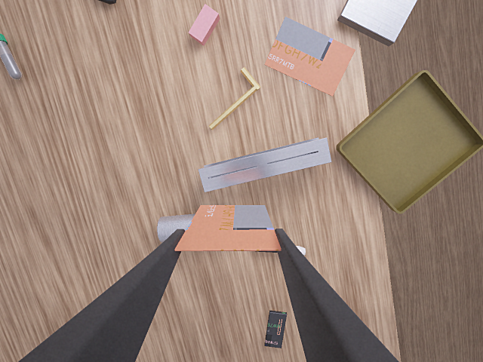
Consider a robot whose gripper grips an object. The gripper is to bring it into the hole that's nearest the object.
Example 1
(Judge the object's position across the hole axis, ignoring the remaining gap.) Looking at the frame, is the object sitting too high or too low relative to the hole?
Too low
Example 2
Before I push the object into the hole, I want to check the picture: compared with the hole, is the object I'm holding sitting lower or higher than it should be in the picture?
lower
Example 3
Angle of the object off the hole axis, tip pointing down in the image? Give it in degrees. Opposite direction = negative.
0
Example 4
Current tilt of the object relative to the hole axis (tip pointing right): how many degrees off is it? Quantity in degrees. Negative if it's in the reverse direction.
-3
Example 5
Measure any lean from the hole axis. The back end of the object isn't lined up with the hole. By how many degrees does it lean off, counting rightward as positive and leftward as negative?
+3°
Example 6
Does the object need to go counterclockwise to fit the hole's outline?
Yes
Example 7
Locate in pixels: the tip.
(232, 205)
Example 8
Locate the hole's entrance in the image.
(232, 172)
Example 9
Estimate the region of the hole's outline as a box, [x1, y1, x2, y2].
[209, 165, 256, 178]
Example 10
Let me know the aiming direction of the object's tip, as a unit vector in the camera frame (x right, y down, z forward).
[-0.01, -0.17, 0.99]
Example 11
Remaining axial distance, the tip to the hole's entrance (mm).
Hard to tell from nearly end-on: probably 51 to 80 mm. A side view would settle it.
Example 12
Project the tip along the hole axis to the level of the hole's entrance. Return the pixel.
(237, 189)
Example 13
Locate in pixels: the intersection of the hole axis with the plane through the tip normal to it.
(227, 182)
